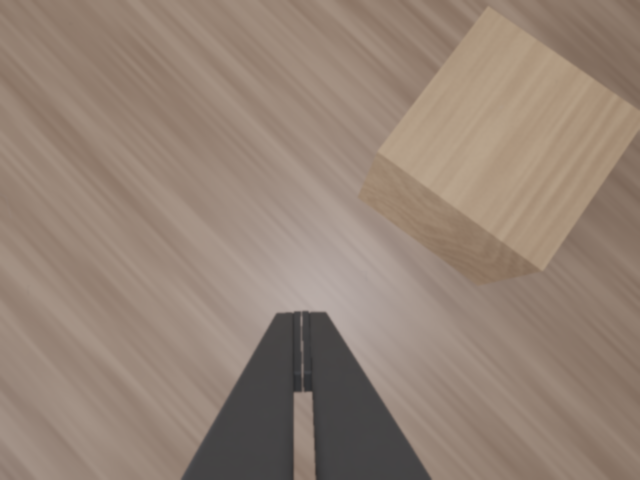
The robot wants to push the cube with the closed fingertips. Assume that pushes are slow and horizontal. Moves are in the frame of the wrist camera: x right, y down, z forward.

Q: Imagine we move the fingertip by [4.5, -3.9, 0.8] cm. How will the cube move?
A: It slides along with almost no turn.

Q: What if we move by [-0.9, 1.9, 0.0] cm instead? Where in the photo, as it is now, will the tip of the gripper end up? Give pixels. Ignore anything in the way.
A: [270, 383]

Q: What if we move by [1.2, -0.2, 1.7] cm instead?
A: [341, 304]
